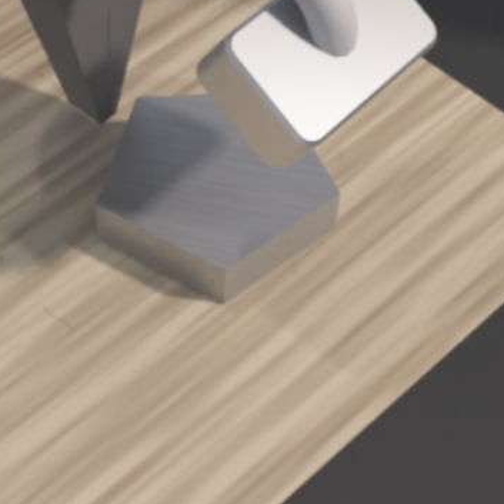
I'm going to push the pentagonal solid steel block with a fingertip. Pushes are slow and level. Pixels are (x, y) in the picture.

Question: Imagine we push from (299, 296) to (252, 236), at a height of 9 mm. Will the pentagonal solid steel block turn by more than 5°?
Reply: No.
